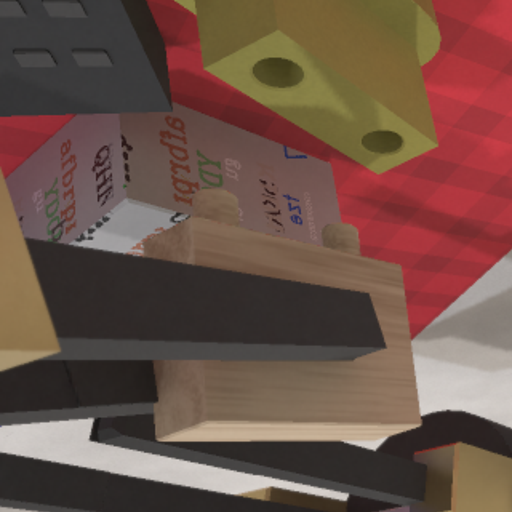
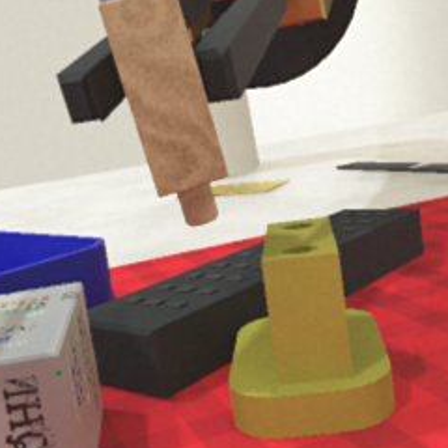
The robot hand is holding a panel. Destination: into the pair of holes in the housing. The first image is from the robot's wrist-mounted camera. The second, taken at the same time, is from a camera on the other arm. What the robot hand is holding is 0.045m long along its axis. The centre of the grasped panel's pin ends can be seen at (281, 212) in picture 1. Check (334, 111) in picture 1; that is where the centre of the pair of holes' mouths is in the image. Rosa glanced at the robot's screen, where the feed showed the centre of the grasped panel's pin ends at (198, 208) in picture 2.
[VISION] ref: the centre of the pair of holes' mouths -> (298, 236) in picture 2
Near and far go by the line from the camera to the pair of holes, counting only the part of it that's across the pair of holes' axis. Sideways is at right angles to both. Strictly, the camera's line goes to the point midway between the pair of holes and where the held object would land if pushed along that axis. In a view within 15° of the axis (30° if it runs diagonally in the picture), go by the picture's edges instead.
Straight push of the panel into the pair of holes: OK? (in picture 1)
No. Swing the panel's back end 3 deg right and 9 deg toward the camera, pivoting on its leading end. Roll it 11 deg clockwise, as seen from its back end. Move the panel 12 mm right and 18 mm toward the camera. Then slide it straight in.
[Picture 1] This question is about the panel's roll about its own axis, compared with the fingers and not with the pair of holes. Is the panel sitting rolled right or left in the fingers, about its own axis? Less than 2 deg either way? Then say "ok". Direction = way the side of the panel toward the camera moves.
left
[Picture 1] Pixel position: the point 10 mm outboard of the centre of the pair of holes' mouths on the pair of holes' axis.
(343, 155)
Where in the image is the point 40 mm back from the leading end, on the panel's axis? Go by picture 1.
(301, 407)
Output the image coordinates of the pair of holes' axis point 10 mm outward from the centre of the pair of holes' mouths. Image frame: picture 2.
(293, 192)
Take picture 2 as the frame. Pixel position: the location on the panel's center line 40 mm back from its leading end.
(142, 26)
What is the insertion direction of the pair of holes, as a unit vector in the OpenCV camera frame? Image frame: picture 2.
[0.14, 0.98, 0.15]
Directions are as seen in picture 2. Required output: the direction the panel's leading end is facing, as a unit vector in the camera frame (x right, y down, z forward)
[0.27, 0.94, 0.22]
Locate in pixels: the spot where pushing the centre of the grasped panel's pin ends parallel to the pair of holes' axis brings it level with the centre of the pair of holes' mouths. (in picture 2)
(204, 254)
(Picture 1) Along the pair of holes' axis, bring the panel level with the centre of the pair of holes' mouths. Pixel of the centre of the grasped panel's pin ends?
(274, 170)
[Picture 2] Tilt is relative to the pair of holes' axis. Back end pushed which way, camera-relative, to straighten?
Away from the camera.
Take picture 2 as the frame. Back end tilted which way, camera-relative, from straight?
Toward the camera.
